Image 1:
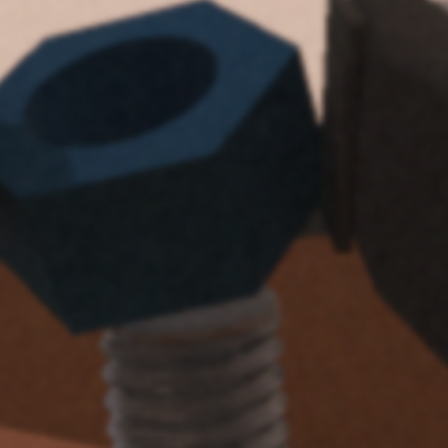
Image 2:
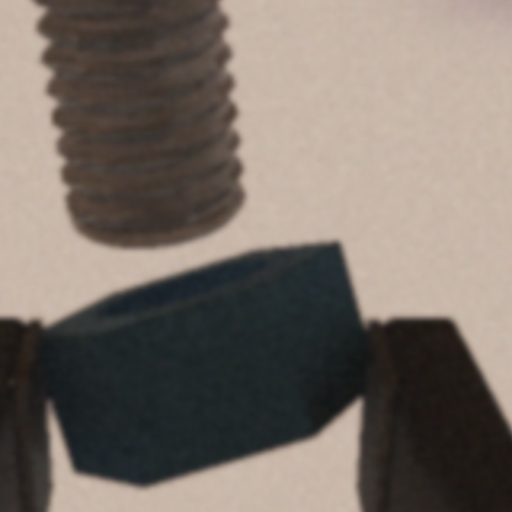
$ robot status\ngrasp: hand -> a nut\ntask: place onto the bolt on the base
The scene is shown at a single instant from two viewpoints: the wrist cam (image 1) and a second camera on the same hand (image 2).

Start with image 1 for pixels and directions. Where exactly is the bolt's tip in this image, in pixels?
(187, 299)
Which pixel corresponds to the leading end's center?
(165, 223)
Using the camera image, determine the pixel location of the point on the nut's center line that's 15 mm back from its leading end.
(125, 105)
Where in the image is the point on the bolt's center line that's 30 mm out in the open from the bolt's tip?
(166, 23)
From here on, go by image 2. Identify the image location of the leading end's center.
(182, 287)
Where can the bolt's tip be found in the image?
(157, 212)
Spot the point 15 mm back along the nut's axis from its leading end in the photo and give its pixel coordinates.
(220, 411)
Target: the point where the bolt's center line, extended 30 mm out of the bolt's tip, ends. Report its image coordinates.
(187, 438)
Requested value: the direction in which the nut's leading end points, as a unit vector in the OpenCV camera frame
[-0.29, -0.93, -0.22]
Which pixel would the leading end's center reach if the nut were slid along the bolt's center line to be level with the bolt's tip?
(173, 215)
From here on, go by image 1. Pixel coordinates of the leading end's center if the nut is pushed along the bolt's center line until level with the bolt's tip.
(171, 304)
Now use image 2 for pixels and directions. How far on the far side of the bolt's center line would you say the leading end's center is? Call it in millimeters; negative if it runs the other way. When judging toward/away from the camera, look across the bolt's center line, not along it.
-1.2
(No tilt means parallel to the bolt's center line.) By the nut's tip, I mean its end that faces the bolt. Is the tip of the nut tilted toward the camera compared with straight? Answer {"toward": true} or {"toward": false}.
{"toward": false}
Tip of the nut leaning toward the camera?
No
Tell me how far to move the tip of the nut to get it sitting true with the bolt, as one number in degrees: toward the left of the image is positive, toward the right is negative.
-10°
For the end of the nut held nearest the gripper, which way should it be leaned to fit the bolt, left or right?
left
